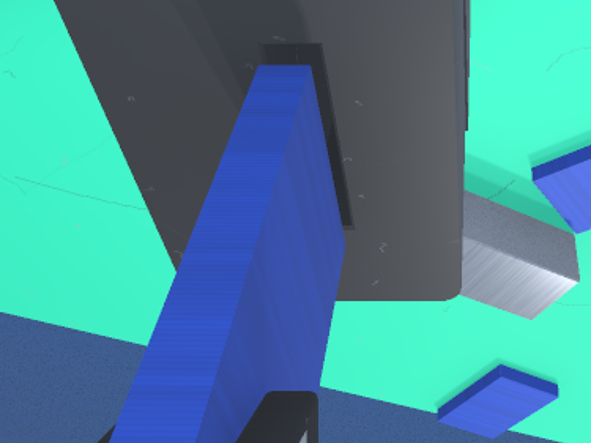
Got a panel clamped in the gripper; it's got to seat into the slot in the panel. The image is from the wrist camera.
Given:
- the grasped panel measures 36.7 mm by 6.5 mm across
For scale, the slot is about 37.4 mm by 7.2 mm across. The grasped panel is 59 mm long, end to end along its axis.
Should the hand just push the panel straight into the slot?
Yes. It's lined up and straight, so guide it straight in.
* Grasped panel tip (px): (307, 164)
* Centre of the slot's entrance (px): (311, 147)
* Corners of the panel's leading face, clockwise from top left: (259, 64), (310, 64), (345, 243), (304, 243)
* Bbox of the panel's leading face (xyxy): [259, 64, 345, 243]
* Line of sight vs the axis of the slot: 48.2°
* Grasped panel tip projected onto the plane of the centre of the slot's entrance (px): (312, 146)
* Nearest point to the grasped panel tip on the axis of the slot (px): (307, 164)
